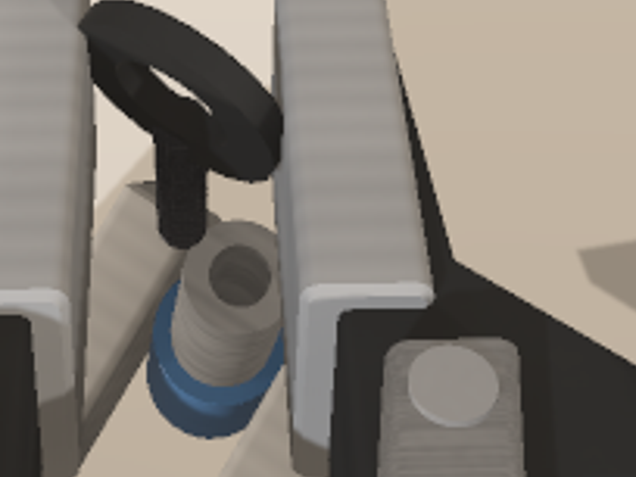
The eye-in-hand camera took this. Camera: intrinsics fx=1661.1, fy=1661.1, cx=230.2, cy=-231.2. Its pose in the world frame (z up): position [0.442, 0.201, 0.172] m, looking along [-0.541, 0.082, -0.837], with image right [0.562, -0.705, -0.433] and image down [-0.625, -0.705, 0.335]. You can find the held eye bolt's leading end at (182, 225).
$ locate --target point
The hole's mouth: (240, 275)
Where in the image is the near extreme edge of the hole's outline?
(232, 306)
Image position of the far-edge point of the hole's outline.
(247, 246)
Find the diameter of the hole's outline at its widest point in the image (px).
63 px
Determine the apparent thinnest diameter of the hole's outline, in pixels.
61 px
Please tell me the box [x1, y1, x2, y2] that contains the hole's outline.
[208, 244, 271, 307]
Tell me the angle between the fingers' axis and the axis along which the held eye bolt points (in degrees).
67 degrees
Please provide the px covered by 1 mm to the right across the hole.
12.8
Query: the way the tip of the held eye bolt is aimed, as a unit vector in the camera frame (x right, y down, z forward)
[-0.02, 0.56, 0.83]
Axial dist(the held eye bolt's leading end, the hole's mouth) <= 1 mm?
yes
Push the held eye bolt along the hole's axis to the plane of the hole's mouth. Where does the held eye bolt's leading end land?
(182, 227)
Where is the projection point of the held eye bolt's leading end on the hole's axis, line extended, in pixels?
(240, 274)
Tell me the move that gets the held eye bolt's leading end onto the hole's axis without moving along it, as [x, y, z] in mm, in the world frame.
[1.5, -5.7, 0.6]
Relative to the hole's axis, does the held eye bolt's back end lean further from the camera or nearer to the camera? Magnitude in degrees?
nearer, 1 degree
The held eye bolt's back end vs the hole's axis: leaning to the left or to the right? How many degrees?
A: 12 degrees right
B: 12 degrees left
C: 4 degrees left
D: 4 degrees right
C
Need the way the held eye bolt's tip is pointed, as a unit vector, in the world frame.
[-0.81, -0.31, -0.50]
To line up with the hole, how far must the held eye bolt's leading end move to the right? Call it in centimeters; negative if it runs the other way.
0.5
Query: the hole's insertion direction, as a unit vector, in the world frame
[-0.85, -0.26, -0.46]
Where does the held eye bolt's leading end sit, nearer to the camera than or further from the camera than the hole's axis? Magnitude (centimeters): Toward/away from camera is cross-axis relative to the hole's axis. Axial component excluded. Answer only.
further, 0.3 cm
